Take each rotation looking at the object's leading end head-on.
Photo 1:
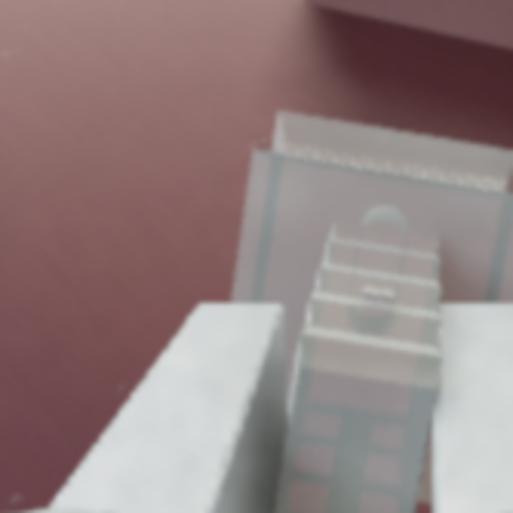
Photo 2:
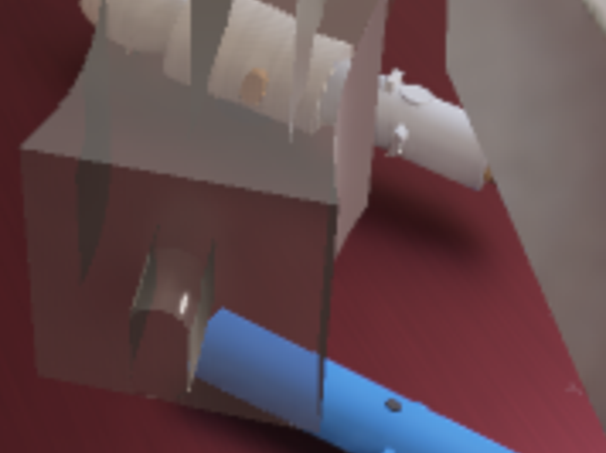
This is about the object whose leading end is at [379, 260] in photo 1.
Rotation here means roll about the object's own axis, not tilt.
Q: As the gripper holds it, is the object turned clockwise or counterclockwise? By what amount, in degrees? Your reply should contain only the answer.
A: 10° counterclockwise

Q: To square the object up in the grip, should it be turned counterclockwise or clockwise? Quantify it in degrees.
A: 10° clockwise
